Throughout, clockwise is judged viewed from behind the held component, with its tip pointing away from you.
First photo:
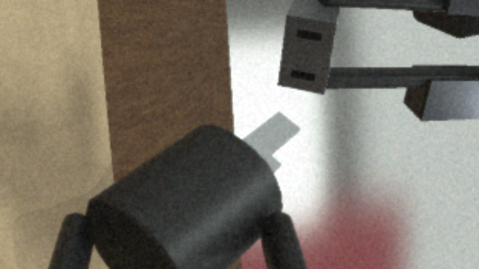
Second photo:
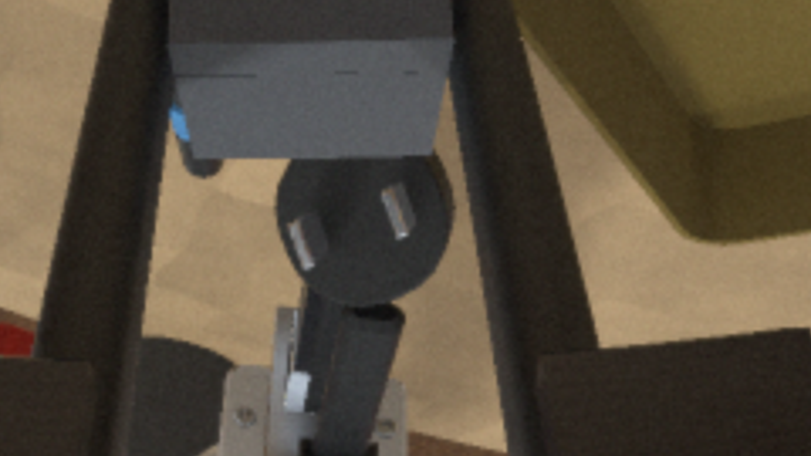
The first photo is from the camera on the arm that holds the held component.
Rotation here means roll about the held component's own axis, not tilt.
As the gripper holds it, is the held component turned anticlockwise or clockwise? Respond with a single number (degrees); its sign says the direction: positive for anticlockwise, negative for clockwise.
-15
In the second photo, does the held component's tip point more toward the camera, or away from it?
Toward
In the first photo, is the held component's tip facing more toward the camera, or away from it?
Away
